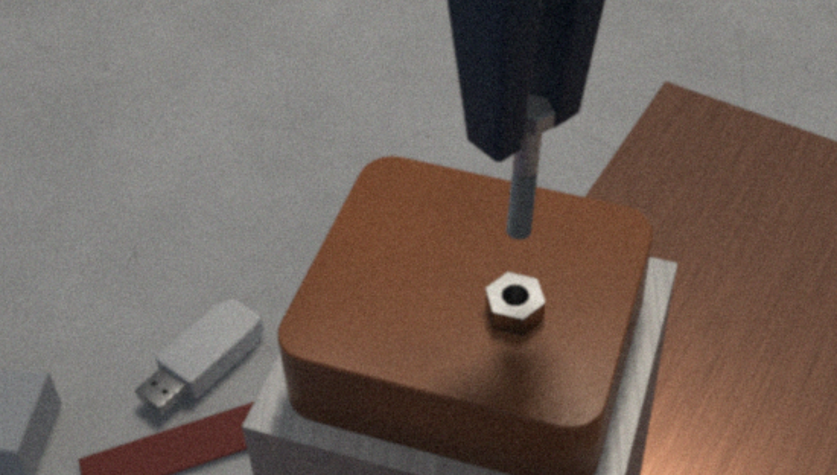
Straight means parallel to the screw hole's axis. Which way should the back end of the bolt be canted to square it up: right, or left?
It should be canted left.
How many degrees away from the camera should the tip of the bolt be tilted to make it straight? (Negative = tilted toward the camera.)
9.4°
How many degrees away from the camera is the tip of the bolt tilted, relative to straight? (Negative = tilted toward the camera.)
-9.4°
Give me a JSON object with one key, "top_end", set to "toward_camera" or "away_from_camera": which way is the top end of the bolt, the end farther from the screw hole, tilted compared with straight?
{"top_end": "away_from_camera"}
